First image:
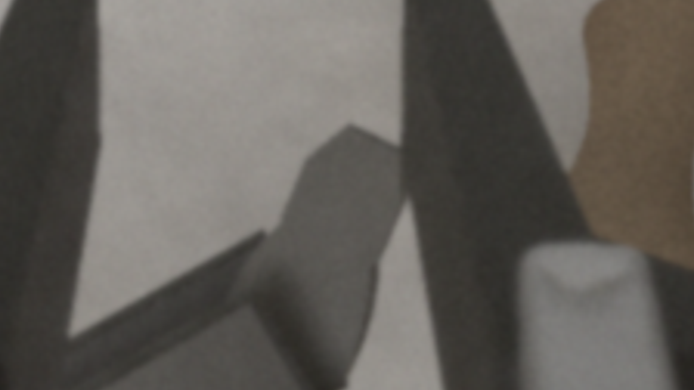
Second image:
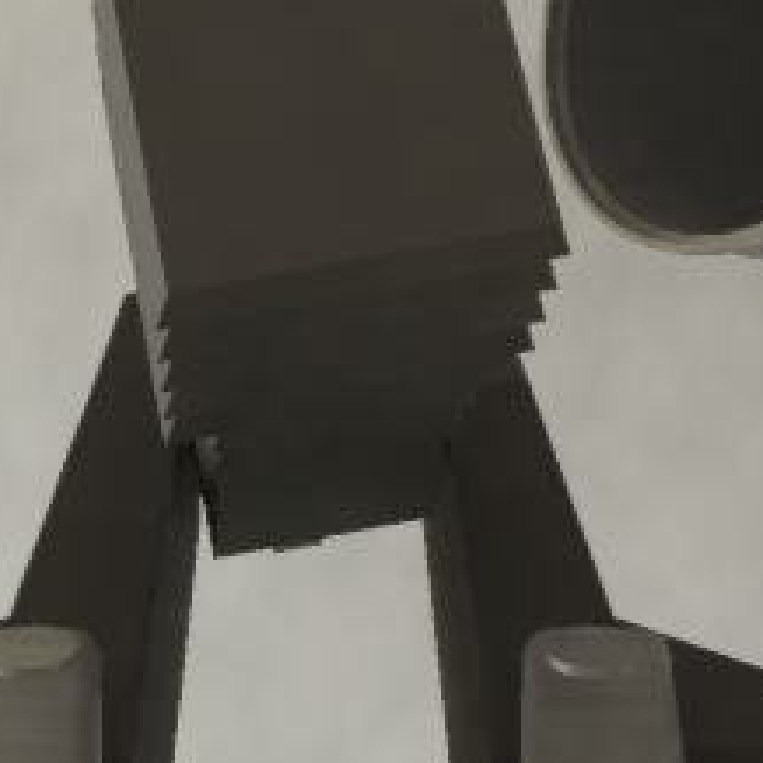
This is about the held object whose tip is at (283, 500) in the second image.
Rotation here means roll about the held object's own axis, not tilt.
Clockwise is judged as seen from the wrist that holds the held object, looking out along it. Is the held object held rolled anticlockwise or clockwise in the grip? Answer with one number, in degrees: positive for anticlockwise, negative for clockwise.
11
